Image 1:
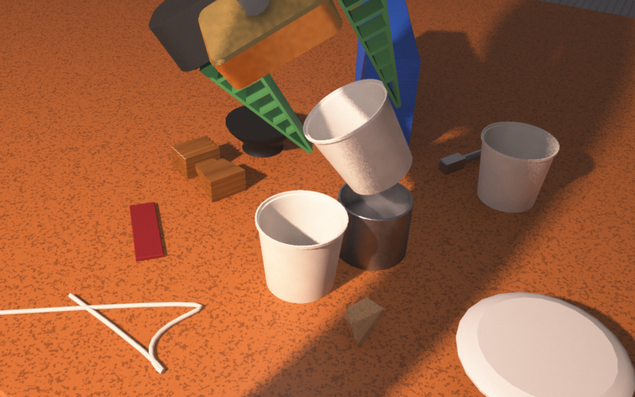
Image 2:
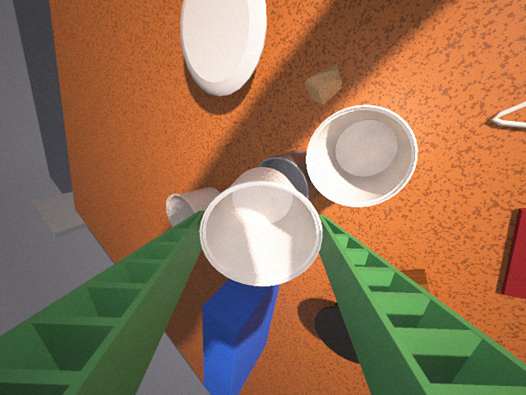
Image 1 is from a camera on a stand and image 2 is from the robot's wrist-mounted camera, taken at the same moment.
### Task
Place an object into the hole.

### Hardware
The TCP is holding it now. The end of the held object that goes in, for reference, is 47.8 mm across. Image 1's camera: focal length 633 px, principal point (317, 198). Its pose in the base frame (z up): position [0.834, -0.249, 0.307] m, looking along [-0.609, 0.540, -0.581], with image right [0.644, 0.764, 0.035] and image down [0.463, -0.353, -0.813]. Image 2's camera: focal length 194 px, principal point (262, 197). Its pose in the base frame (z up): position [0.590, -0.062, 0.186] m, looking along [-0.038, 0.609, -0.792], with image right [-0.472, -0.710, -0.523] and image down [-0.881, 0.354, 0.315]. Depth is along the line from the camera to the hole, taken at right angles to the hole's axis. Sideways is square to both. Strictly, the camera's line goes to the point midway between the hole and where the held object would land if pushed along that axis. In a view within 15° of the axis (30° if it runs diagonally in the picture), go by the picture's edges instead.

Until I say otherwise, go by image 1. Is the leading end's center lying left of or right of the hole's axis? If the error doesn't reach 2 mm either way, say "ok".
ok

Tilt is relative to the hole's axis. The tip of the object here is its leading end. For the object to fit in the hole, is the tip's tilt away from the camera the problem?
Yes

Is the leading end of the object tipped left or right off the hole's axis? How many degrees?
Right, 30.0 degrees

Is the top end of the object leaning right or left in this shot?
Left.

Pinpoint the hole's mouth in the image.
(375, 197)

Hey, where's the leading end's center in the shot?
(380, 170)

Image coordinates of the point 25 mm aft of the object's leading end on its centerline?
(364, 143)

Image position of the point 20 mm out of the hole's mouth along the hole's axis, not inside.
(378, 173)

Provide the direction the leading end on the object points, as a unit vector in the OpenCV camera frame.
[0.48, 0.69, 0.55]

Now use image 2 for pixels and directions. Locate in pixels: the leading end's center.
(262, 197)

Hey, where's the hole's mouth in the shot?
(277, 189)

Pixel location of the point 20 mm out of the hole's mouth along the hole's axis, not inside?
(265, 196)

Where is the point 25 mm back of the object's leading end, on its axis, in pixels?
(261, 212)

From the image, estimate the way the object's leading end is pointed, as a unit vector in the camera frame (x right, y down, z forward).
[0.01, -0.38, 0.93]

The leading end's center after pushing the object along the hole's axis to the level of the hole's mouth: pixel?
(276, 189)

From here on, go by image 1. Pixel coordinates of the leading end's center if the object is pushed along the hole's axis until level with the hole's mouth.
(377, 196)

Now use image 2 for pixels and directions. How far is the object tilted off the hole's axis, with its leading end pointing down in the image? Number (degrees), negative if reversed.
-18.7

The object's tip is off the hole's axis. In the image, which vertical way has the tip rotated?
Up
